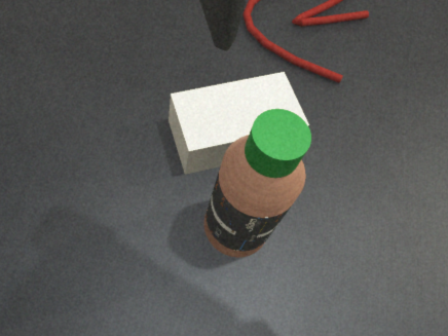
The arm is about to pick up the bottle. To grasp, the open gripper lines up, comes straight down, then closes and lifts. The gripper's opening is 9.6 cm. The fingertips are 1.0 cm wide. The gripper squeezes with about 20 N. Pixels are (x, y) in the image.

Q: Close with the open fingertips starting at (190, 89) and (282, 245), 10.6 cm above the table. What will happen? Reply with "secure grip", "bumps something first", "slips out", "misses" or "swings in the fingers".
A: slips out
